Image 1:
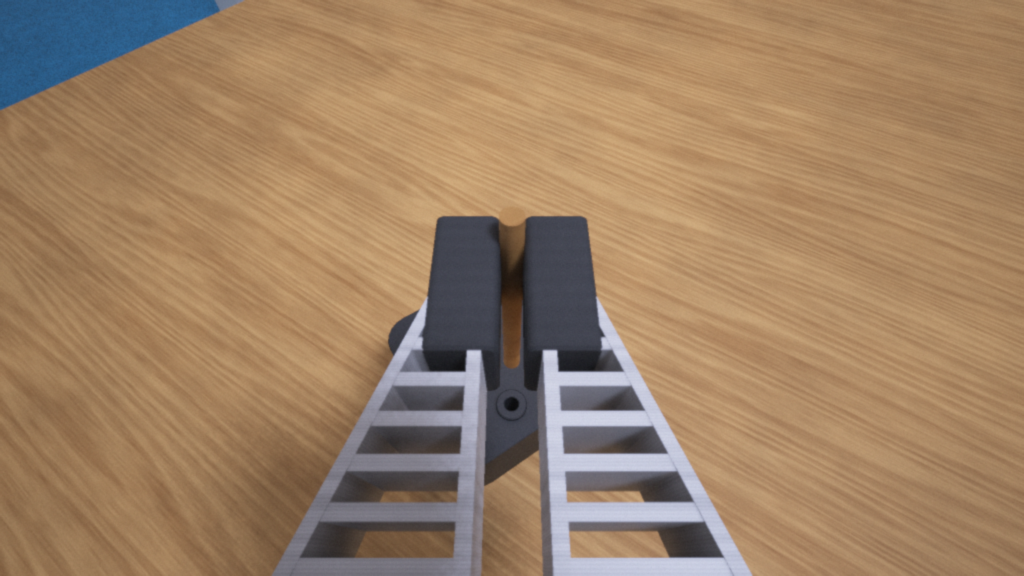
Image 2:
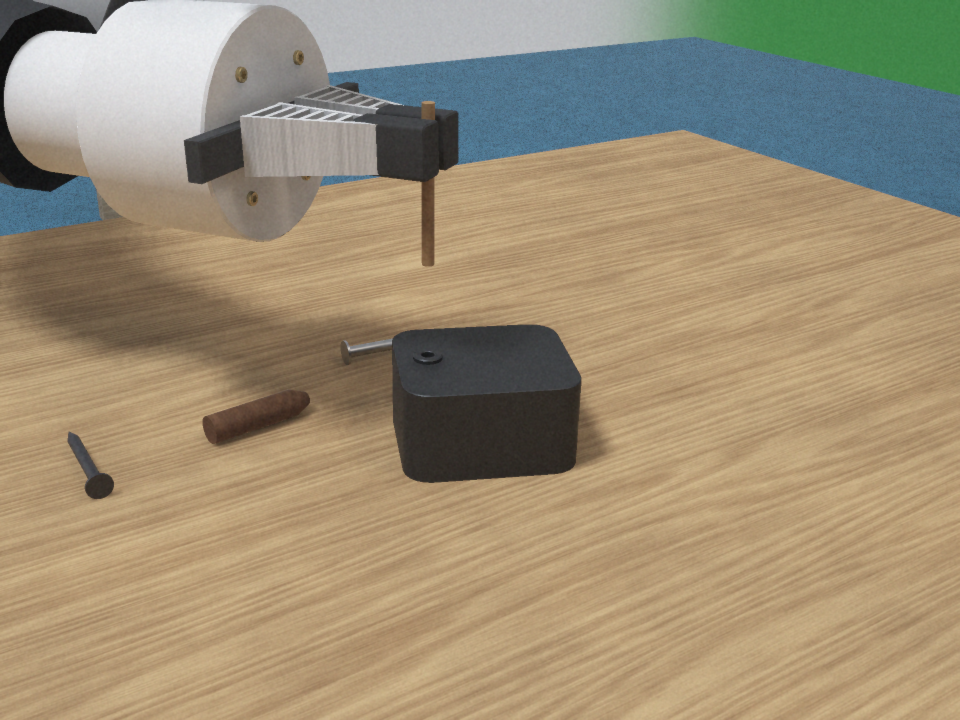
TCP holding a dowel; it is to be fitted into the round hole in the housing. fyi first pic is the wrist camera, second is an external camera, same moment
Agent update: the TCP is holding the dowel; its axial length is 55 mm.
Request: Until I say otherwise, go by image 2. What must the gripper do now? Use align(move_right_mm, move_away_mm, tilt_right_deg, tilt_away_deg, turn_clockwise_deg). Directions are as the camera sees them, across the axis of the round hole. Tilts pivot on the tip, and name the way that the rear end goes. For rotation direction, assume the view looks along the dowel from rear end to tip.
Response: align(0.0, 0.1, 0, 0, 0)
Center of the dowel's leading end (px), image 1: (511, 361)
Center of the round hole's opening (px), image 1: (511, 403)
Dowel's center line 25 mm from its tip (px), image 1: (511, 312)
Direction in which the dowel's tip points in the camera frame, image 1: [0.00, 0.56, 0.83]
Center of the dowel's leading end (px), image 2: (428, 264)
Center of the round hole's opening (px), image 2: (427, 354)
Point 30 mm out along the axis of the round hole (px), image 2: (428, 274)
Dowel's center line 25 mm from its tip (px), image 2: (428, 192)
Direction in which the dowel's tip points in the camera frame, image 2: [-0.02, 0.90, 0.44]
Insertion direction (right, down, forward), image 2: [-0.02, 0.90, 0.43]
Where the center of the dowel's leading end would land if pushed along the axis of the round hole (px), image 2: (427, 354)
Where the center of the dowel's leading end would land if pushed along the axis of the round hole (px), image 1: (511, 403)
